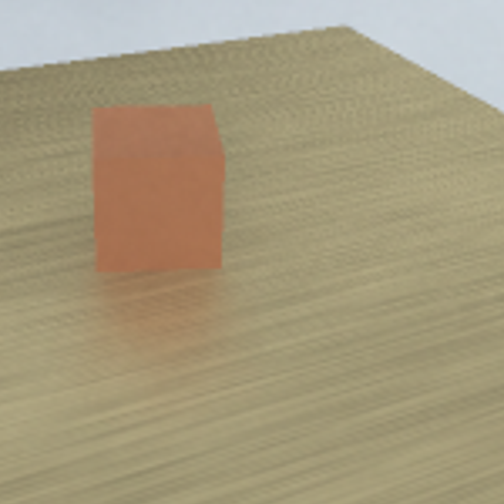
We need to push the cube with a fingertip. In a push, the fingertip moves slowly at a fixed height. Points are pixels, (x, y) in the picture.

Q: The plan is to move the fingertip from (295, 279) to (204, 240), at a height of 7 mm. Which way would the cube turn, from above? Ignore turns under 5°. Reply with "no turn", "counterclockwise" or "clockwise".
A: no turn
